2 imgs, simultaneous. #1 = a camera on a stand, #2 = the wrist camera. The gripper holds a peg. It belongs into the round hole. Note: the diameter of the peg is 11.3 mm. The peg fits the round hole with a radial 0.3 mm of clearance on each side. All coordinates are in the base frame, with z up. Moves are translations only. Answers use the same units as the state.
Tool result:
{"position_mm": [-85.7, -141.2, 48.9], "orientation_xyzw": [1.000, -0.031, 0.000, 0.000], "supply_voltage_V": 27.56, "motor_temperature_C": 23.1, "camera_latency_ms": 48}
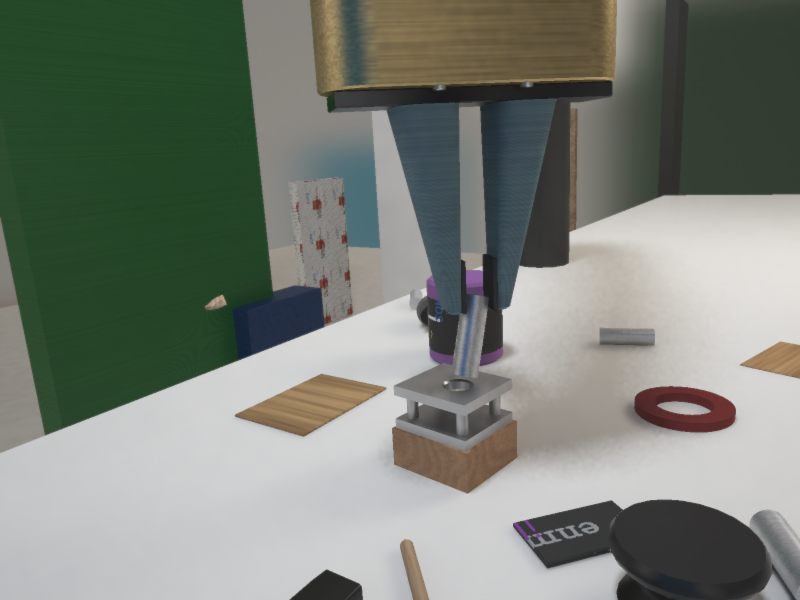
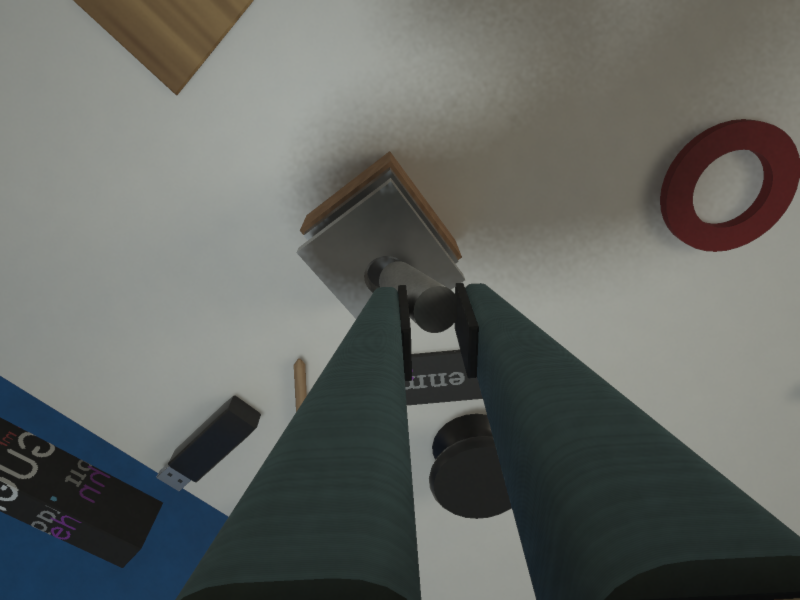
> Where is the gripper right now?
[-85.7, -141.2, 48.9]
